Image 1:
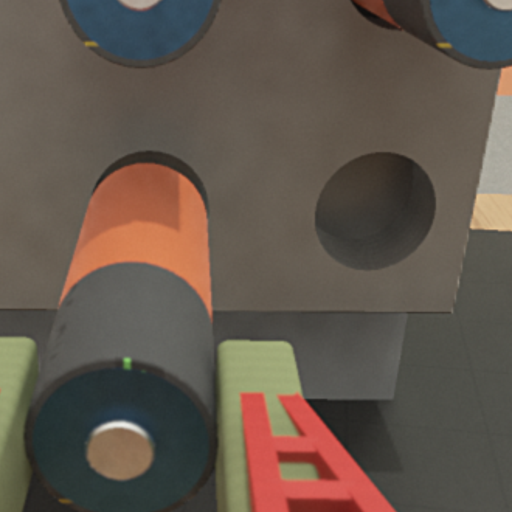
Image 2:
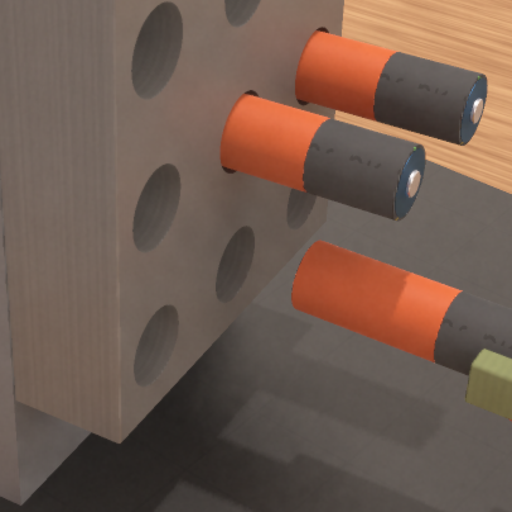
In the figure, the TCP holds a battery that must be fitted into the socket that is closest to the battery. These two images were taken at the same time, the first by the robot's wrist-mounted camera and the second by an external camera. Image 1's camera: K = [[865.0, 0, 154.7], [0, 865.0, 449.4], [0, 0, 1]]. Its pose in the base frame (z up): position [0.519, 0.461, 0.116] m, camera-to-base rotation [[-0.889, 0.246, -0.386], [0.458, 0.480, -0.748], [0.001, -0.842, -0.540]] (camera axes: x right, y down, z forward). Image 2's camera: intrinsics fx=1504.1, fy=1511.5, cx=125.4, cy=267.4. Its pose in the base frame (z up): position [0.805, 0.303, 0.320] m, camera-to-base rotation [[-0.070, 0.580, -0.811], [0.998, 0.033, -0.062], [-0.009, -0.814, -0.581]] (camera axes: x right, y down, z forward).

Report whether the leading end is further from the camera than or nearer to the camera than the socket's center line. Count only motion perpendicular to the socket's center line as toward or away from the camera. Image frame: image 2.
nearer
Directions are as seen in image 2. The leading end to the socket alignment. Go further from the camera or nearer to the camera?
further
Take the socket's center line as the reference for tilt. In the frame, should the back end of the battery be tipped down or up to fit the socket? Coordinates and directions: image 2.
up
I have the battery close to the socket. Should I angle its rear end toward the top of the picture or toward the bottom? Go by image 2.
Top
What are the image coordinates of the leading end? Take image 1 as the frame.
[146, 223]
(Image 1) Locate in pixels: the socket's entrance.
[149, 212]
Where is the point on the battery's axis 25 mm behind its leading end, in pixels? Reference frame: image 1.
[140, 280]
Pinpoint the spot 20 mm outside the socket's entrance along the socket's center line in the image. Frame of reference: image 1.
[147, 246]
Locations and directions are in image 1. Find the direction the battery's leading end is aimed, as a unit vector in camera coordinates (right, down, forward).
[0.03, -0.56, 0.83]
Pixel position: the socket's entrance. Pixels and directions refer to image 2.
[235, 264]
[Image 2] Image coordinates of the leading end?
[307, 274]
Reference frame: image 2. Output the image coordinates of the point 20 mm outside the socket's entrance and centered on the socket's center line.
[296, 285]
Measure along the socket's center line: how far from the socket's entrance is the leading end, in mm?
23.4 mm
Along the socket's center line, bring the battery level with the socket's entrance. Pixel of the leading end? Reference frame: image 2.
[236, 250]
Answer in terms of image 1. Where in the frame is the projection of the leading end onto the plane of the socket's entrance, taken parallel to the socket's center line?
[149, 185]
